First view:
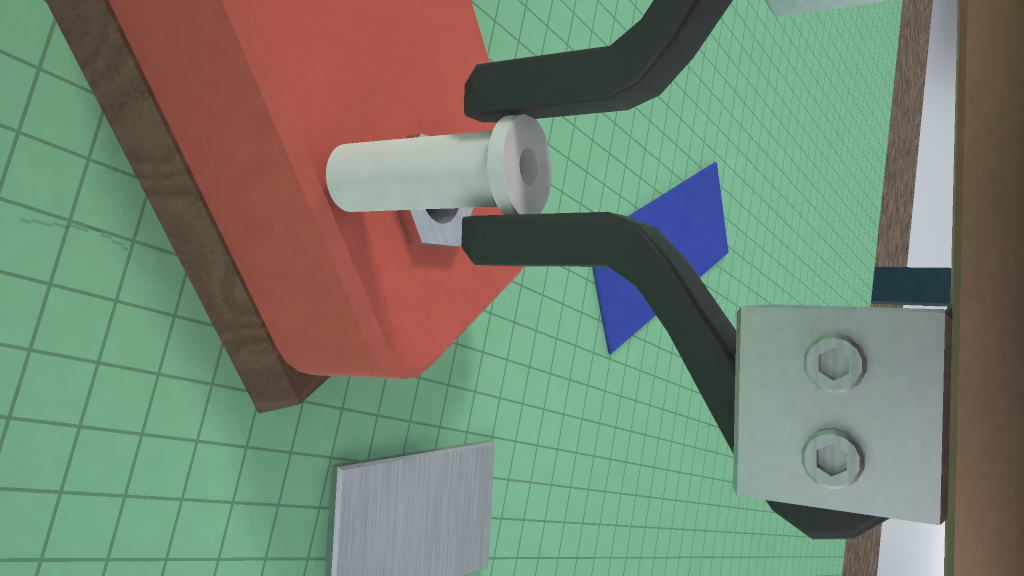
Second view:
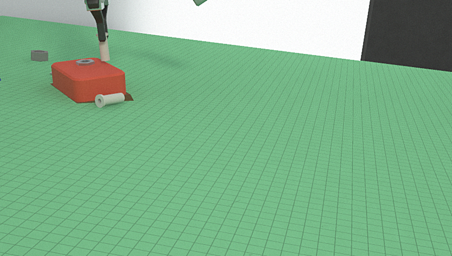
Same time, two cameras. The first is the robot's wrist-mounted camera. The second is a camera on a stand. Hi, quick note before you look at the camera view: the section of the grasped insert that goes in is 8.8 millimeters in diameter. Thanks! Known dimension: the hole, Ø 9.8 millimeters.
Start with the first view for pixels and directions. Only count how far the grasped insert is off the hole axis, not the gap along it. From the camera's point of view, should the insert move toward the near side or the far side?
Toward the far side.
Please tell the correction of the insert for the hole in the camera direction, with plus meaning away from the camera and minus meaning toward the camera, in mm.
+19.8 mm
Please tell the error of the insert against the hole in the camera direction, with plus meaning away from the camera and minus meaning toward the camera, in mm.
-19.8 mm
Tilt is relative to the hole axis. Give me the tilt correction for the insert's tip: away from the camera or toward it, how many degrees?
Away from the camera, 3°
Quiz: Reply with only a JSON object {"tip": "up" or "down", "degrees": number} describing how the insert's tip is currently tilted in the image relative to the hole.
{"tip": "up", "degrees": 3}
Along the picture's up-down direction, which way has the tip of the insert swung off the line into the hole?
Upward
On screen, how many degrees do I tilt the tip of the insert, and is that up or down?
3°, down
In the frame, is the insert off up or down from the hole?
up
